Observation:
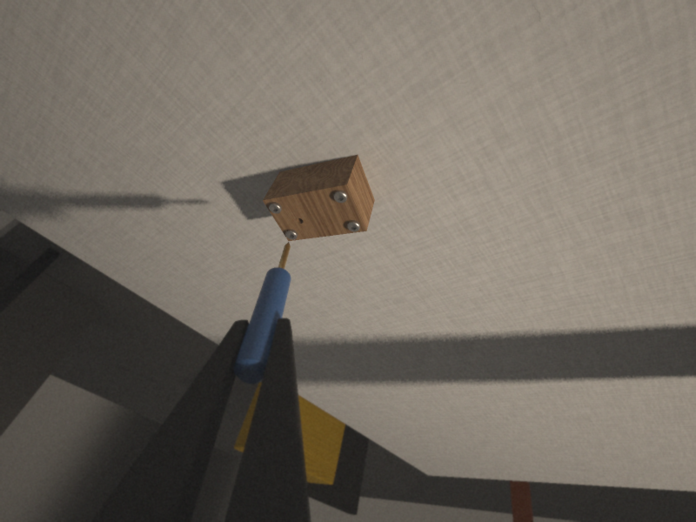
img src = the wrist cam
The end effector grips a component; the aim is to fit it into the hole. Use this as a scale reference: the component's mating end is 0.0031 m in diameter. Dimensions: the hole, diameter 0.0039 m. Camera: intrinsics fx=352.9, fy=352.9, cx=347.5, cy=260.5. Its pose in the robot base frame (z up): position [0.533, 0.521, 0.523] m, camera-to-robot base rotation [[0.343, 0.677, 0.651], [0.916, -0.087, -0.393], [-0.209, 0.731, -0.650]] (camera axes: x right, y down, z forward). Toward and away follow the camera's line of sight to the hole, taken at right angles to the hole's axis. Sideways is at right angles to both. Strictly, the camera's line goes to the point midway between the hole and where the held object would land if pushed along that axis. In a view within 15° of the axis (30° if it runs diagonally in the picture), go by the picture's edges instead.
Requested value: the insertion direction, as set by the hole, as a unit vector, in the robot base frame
[0.00, 0.00, -1.00]
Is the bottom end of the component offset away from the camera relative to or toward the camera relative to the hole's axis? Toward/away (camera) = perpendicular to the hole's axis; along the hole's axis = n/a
Toward
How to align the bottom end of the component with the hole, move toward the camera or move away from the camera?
Away
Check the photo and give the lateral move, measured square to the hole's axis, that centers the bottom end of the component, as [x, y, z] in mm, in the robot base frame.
[3.9, -2.9, 0.0]
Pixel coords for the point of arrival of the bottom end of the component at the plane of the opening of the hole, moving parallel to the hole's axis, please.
(301, 214)
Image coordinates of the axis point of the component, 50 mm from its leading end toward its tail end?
(270, 305)
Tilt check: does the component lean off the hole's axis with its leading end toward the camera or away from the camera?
Away
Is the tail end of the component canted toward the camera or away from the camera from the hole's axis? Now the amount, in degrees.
Toward, 20°
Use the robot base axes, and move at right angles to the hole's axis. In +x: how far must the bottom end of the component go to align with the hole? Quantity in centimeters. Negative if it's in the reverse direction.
+0.4
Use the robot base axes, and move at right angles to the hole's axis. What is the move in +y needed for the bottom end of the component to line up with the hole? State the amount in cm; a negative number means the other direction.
-0.3
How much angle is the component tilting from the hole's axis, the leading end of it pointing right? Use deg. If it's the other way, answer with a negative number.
-4
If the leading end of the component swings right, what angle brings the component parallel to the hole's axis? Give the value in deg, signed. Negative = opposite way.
+4
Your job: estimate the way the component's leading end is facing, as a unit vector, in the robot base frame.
[0.19, -0.29, -0.94]
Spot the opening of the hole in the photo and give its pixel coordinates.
(299, 220)
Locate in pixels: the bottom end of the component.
(288, 242)
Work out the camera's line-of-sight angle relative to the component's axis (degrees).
30°
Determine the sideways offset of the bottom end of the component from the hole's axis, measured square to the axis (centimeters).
0.5 cm
